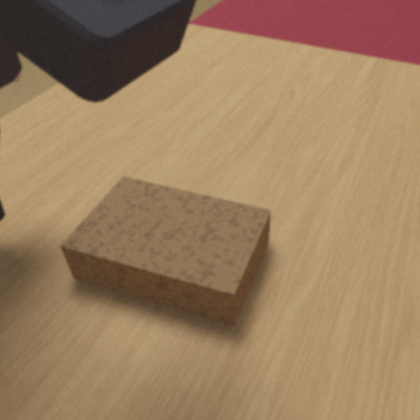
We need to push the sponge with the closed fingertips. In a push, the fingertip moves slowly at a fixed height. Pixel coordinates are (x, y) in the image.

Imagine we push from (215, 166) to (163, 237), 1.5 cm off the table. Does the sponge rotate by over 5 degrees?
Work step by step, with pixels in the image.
In the image, it goes mostly down.
The center of mass is at (173, 244).
The push's line passes left of the center of mass.
Pushing down, left of the center of mass, turns it counterclockwise.
Answer: Yes
